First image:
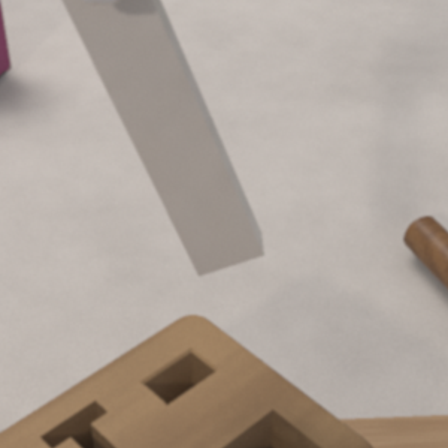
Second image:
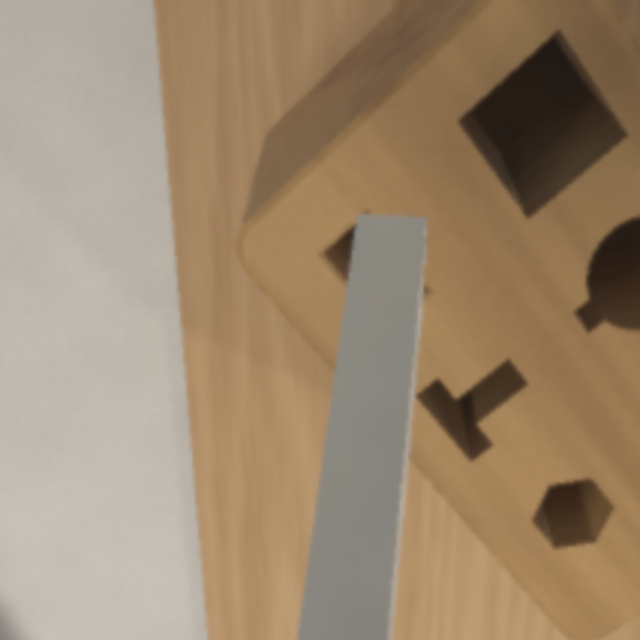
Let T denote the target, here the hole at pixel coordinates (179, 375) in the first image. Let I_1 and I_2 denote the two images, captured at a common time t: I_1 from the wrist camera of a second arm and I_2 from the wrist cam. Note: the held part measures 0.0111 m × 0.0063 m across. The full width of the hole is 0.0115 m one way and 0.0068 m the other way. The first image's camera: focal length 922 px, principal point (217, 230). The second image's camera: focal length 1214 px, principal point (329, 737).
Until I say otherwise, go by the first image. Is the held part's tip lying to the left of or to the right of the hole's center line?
right
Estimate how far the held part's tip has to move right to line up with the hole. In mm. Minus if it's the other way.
-9.0
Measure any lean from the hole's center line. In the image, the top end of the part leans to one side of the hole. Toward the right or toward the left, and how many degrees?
Toward the left, 21°
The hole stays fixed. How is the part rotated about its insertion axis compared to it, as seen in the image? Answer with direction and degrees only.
clockwise 41 degrees
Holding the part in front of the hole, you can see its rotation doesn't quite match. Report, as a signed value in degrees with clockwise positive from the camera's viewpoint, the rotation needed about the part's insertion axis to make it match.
-41 degrees
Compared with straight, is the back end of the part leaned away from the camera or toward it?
Away from the camera
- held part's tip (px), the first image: (230, 254)
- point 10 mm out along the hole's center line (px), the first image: (178, 336)
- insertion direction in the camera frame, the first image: [0.00, 0.78, 0.63]
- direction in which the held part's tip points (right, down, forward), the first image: [0.36, 0.77, 0.53]
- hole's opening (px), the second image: (376, 273)
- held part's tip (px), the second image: (390, 268)
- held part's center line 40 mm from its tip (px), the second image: (352, 603)
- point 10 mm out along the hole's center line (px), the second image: (377, 300)
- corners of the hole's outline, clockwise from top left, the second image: (322, 253), (367, 213), (429, 291), (385, 328)
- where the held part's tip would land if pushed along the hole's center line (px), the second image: (384, 191)
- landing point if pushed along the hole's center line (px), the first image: (229, 377)
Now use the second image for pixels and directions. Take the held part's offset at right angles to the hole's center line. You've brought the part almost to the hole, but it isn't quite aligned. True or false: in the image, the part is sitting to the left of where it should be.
False
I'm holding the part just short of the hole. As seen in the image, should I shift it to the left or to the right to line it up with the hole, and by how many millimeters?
To the left, 0.7 mm
